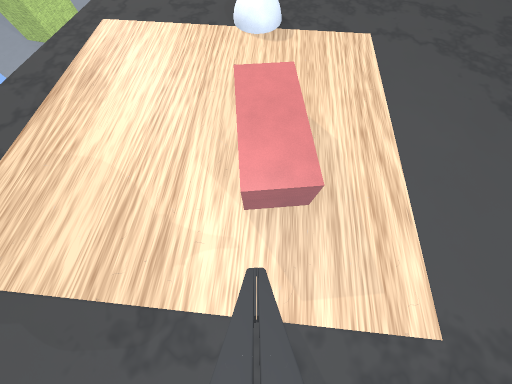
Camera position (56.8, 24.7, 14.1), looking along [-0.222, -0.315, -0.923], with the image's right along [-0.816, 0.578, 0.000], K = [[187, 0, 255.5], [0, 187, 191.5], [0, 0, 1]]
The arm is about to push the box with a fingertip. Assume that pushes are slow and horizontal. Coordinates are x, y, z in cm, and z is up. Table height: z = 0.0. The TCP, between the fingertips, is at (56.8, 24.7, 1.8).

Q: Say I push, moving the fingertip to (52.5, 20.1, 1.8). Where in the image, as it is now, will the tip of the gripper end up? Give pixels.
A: (268, 178)

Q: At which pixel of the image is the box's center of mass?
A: (270, 132)

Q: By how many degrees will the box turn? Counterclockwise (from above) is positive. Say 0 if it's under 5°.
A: 0

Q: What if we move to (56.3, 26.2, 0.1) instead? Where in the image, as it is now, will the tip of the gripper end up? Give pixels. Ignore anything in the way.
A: (274, 284)

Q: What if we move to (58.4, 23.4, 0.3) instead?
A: (225, 267)

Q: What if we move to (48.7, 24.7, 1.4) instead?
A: (348, 199)

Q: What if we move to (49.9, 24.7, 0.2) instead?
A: (329, 214)

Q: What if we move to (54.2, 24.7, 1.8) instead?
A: (289, 244)

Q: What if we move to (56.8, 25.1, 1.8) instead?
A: (259, 275)
